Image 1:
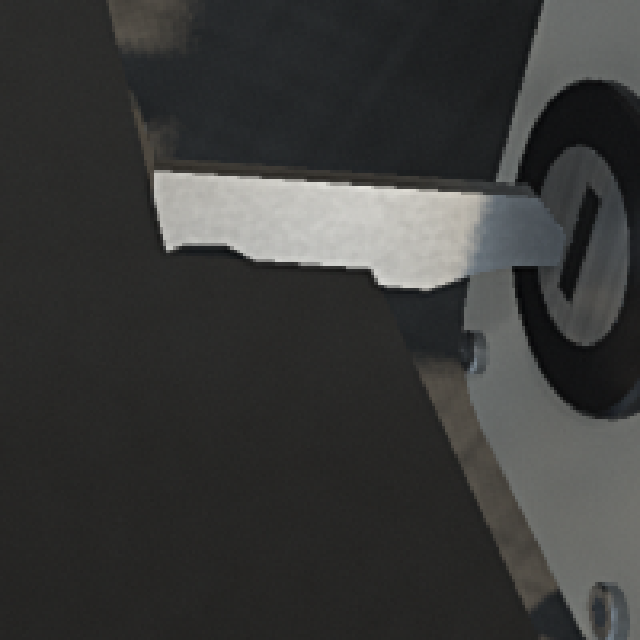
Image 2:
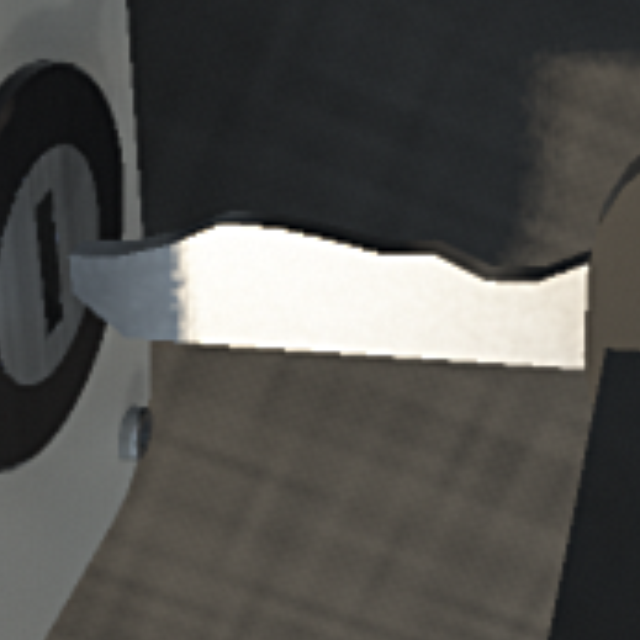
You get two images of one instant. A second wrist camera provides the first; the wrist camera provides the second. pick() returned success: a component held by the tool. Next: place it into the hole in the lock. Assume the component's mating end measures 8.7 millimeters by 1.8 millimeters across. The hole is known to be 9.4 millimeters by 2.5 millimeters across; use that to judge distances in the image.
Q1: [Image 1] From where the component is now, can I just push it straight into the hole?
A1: Yes. It's lined up and straight, so slide it straight in.
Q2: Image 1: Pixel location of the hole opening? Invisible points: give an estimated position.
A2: (579, 244)
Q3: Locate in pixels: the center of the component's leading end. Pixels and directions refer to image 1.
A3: (557, 243)
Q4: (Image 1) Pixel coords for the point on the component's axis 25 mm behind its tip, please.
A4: (231, 220)
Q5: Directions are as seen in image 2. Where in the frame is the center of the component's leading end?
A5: (76, 266)
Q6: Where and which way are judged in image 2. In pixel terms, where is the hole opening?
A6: (48, 263)
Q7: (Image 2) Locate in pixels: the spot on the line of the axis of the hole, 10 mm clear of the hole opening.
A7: (213, 274)
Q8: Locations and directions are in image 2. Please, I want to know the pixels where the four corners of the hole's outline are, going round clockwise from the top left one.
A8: (51, 187), (63, 316), (46, 339), (33, 207)
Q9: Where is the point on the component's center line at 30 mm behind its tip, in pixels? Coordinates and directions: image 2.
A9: (564, 300)
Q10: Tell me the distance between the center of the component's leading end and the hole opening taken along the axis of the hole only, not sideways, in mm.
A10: 1.7 mm
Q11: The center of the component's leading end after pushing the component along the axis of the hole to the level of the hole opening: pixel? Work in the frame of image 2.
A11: (48, 264)
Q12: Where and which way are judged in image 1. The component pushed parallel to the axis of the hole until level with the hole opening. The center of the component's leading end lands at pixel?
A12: (580, 245)
